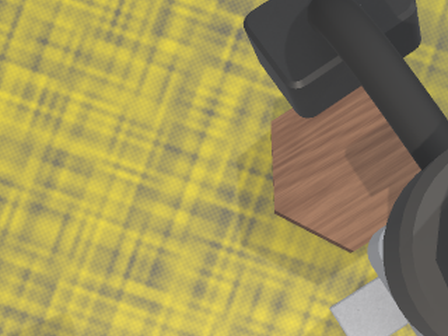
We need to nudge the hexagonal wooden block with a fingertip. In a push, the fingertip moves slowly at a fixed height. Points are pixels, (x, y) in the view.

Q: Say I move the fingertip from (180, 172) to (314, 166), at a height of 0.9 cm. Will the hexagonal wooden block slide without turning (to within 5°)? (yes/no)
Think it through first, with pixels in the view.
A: In the view, it goes mostly right.
The center of mass is at (348, 165).
The push's line passes through the center of mass.
Pushing right, through the center of mass, slides it with almost no turn.
Answer: yes
